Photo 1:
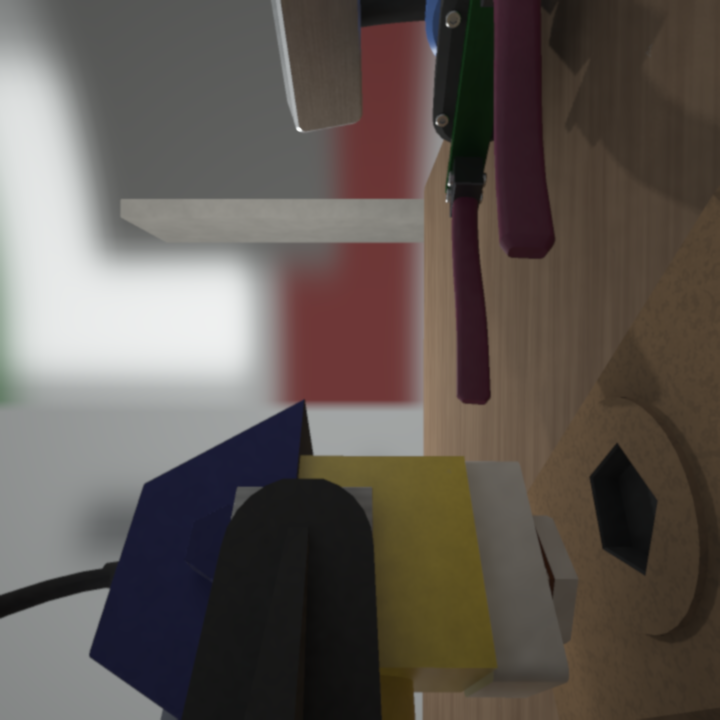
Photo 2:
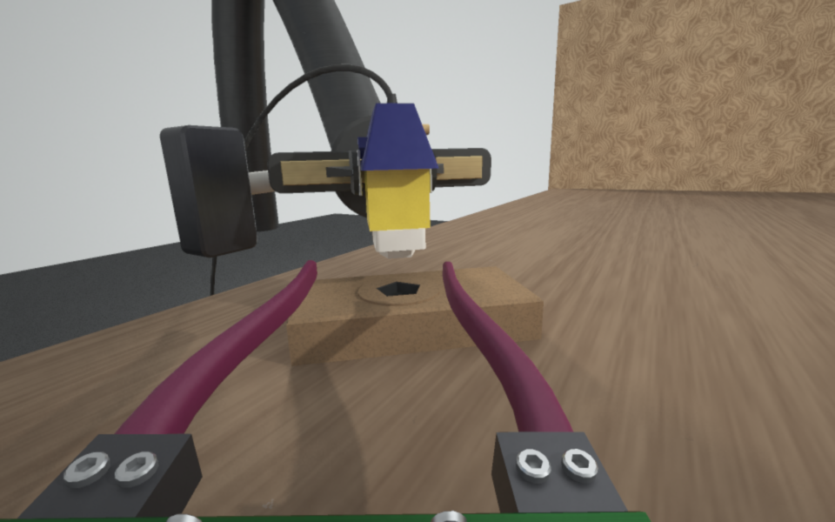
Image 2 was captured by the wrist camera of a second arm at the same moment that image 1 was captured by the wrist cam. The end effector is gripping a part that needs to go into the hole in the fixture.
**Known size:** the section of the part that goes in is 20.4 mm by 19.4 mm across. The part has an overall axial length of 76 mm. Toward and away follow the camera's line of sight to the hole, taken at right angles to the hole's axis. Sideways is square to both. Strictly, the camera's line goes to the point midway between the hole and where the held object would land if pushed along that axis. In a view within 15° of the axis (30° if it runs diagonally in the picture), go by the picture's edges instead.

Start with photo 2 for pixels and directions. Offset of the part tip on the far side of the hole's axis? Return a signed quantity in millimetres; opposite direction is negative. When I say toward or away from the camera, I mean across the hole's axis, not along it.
12.4
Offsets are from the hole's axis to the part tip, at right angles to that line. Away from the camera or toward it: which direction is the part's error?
Away from the camera.
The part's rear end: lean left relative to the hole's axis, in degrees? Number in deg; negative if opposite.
0
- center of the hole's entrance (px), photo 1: (619, 507)
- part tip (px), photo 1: (554, 576)
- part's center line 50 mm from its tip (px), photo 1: (279, 575)
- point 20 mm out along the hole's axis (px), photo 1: (518, 507)
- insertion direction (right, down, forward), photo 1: [1.00, 0.00, 0.00]
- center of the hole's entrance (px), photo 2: (399, 288)
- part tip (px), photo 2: (397, 254)
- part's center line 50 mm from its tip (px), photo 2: (394, 160)
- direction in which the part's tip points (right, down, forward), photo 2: [0.02, 0.96, 0.26]
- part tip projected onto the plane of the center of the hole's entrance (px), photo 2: (399, 281)
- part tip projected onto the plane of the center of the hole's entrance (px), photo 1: (640, 576)
